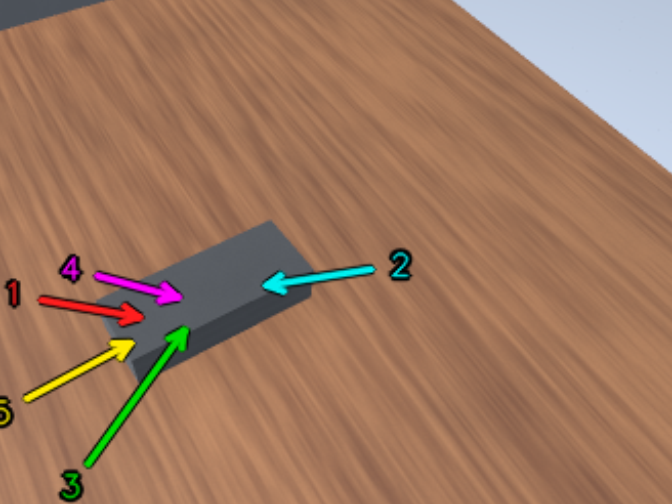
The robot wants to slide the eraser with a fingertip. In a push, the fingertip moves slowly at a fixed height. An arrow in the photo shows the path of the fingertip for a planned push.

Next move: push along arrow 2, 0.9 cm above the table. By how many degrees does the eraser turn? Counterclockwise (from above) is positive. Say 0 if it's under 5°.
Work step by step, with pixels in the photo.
The push goes from (371, 269) to (266, 285).
In the photo, it goes mostly left.
The center of mass is at (207, 298). Projected to the push's height, it's at (206, 294).
The push's line passes through the center of mass.
Pushing left, through the center of mass, slides it with almost no turn.
Answer: 0
